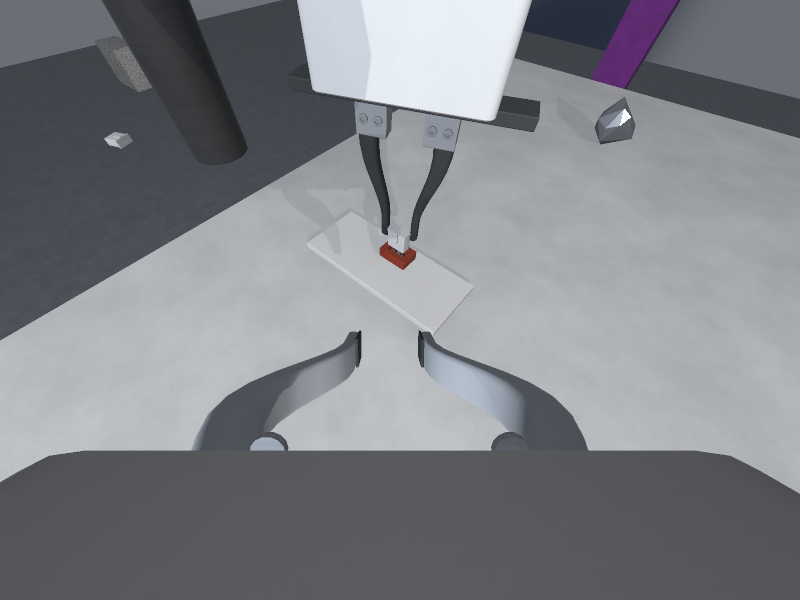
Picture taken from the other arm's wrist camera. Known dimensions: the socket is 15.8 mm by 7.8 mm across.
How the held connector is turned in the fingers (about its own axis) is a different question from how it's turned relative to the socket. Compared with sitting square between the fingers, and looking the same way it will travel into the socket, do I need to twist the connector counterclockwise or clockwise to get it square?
counterclockwise
